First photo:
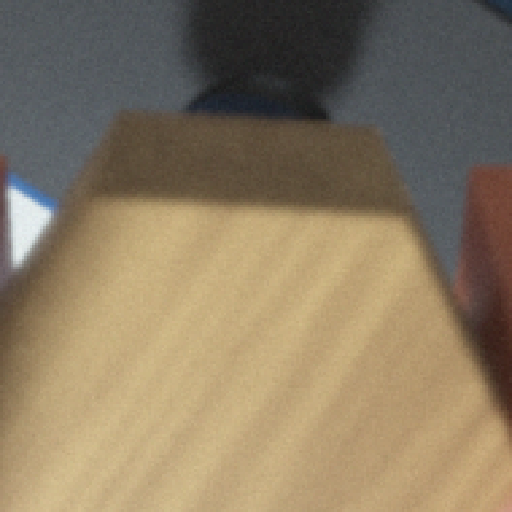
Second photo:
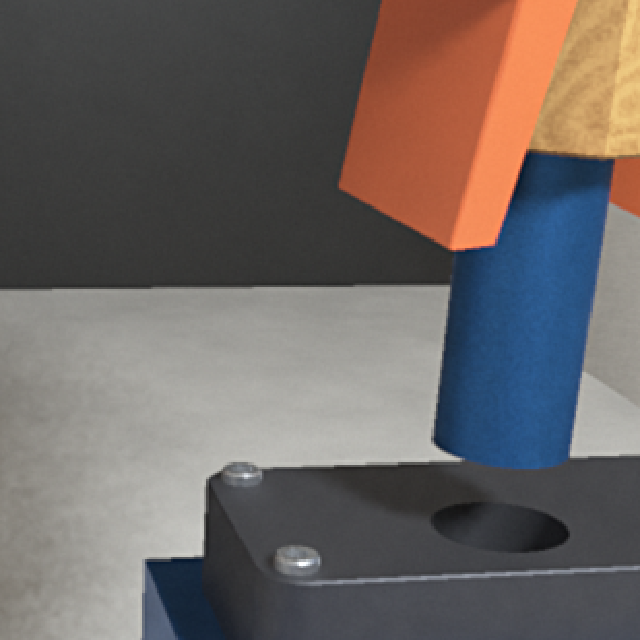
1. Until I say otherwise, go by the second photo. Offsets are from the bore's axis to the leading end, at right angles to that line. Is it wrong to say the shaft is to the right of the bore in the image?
Yes
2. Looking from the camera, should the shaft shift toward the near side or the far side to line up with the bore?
Far side
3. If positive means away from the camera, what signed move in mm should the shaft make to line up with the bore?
+0.8 mm
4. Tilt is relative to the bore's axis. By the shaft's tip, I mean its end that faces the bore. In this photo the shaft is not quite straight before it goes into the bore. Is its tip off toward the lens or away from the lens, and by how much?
Toward the lens, 1.6°
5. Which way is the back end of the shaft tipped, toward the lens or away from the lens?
Away from the lens
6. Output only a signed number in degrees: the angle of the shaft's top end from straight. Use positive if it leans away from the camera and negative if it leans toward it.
1.6
